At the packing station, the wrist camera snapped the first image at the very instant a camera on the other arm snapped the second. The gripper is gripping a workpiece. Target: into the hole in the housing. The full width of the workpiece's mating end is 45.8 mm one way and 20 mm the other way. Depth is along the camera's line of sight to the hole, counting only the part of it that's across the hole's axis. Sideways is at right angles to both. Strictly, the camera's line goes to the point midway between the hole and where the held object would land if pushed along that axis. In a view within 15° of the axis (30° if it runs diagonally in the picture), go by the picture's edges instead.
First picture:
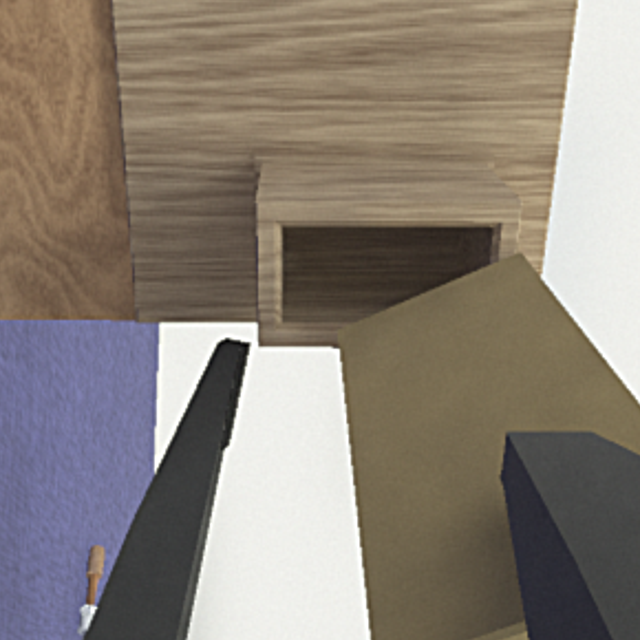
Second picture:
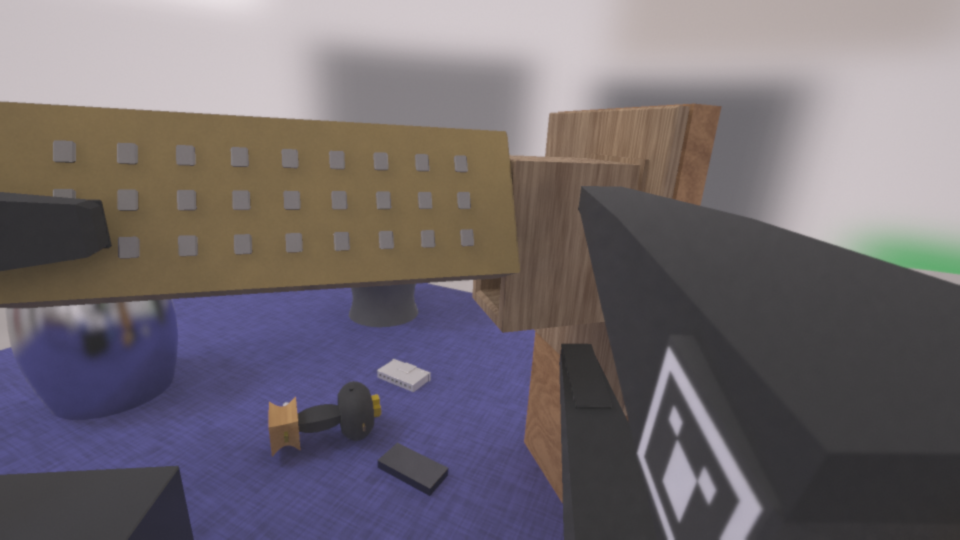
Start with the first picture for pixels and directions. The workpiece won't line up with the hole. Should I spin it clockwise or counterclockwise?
Spin it 24° clockwise.
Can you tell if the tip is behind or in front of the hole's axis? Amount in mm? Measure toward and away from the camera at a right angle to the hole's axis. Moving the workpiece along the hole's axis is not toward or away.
16.3 mm behind
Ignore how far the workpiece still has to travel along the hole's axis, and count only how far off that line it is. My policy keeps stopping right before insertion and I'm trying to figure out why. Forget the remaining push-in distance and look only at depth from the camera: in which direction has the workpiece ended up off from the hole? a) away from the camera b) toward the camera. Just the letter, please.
a
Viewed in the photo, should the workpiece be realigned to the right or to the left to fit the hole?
Left
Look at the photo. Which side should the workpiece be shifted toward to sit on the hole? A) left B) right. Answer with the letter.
A
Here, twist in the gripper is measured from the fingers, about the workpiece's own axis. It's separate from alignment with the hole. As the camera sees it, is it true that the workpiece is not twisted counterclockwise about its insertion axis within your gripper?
No
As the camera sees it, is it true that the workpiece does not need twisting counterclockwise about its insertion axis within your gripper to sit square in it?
Yes
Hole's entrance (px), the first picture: [385, 278]
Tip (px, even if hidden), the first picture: [440, 328]
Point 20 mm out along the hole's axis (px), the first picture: [392, 303]
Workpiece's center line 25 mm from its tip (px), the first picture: [455, 365]
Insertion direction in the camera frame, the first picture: [0.01, -0.50, 0.86]
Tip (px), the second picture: [503, 208]
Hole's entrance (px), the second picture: [490, 240]
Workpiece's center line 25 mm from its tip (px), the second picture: [431, 209]
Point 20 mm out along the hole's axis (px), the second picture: [438, 241]
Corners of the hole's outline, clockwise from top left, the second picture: [483, 170], [506, 177], [496, 312], [476, 290]
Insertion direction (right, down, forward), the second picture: [0.94, -0.05, 0.33]
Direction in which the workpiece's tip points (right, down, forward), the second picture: [0.94, -0.05, 0.33]
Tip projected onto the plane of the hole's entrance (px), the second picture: [504, 208]
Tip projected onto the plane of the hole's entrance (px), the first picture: [440, 327]
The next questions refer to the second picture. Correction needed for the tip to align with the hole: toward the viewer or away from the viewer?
Away
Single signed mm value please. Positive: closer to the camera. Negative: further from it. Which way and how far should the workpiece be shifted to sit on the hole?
-14.7
